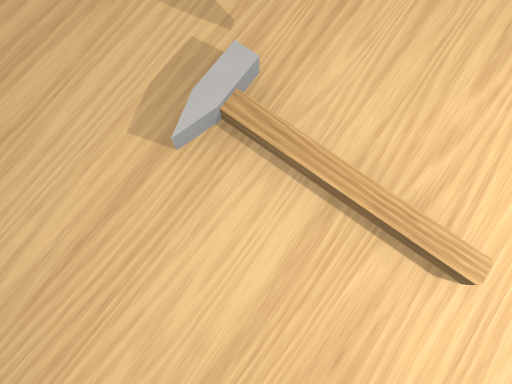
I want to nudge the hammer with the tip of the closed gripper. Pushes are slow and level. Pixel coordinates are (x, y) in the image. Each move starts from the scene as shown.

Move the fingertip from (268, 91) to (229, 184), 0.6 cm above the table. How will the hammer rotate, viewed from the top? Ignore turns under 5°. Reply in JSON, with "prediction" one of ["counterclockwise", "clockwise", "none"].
{"prediction": "clockwise"}

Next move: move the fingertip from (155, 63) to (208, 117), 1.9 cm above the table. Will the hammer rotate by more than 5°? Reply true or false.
true

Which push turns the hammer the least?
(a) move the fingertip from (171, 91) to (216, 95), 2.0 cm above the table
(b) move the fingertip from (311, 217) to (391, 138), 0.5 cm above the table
(a)

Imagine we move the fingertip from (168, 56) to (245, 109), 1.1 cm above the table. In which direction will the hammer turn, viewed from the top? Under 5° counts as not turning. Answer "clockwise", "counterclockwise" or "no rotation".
no rotation

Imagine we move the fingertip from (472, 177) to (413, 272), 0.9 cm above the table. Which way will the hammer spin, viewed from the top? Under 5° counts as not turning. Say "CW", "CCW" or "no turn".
CW

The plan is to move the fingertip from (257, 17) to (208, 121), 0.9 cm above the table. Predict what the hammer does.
It slides, and turns counterclockwise by about 20° (seen from above).
